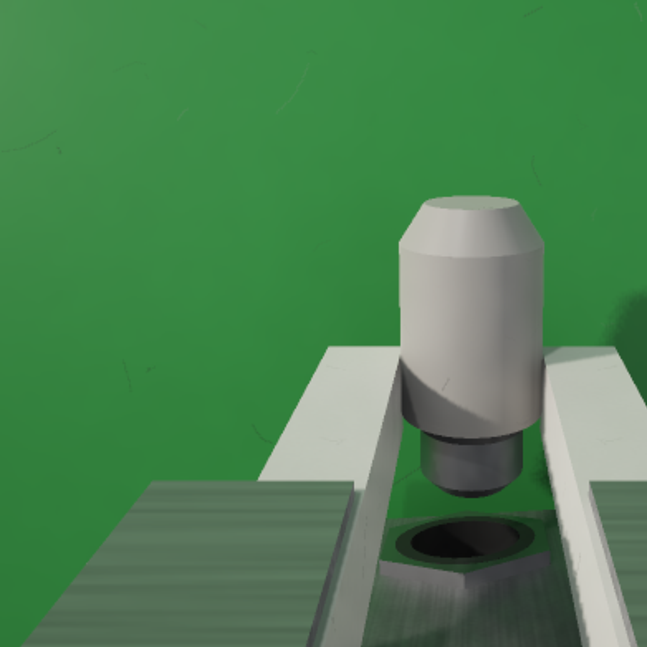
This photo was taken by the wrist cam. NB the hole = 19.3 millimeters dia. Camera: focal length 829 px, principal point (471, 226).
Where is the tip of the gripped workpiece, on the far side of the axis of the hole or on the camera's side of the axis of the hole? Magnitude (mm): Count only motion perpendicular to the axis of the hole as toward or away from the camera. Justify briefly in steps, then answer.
Leading end at (471, 480), hole at (465, 538)
Gap along the axis ≈ 8.5 mm
Pushed straight in, it lands at (474, 527)
Its miss has a component of 10.8 px away from the camera
Scale that way ≈ 1.82 px/mm
Offset = 10.8 / 1.82 = 5.9 mm
So: Far side, 5.9 mm
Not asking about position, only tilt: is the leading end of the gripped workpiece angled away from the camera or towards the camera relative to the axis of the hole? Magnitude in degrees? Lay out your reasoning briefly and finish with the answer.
If it were straight, the gripped workpiece would be seen about 75° from end-on
It's seen about 63° from end-on
Its back end leans 75 - 63 = 12° towards the camera, so its leading end points away from the camera
So: Away, 12°
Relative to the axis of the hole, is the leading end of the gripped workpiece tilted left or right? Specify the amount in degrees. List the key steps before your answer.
Leading end at (471, 480)
50 mm back along its center line: (471, 212)
If it were straight, that would be at (456, 209)
The difference has a component of 14.5 px right
At about 5.55 px/mm, that's 14.5 / 5.55 = 2.6 mm
Its back end leans asin(2.6 / 50) = 3° that way, so its leading end points left
So: Left, 3°
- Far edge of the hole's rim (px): (464, 521)
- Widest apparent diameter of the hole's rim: 109 px
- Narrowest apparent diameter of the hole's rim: 36 px
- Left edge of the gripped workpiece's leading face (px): (436, 480)
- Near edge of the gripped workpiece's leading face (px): (472, 497)
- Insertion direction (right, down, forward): [0.06, 1.00, -0.04]
